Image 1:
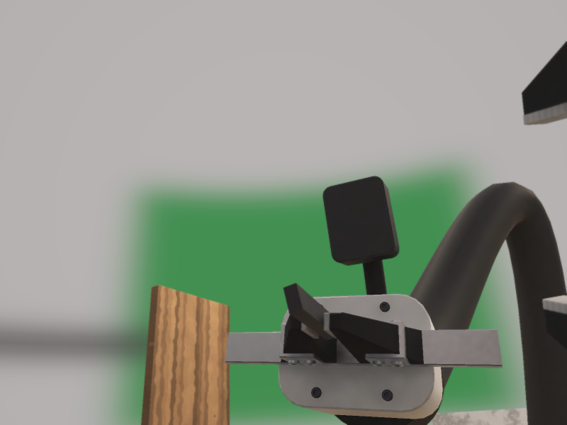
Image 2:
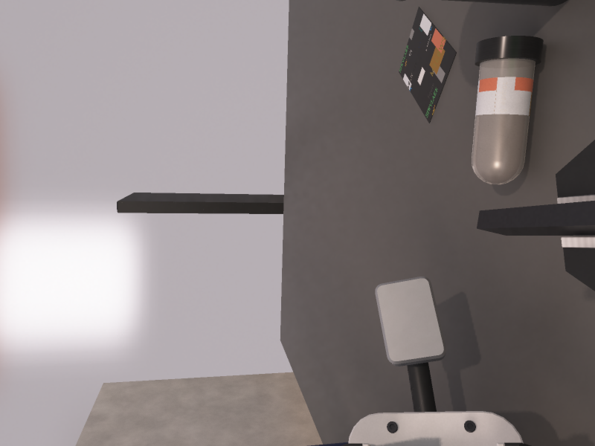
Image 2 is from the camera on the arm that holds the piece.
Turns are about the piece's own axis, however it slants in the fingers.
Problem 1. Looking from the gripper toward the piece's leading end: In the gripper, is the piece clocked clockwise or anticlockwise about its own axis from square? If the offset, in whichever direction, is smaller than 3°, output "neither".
Clockwise

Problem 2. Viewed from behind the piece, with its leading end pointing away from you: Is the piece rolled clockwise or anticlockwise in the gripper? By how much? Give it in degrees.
18° clockwise

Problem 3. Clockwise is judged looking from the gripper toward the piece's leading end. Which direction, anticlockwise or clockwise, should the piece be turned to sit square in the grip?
Anticlockwise

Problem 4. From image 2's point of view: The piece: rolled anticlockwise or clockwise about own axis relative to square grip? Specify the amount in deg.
18° clockwise

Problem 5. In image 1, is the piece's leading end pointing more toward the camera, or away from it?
Toward

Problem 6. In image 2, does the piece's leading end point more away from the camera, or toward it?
Away
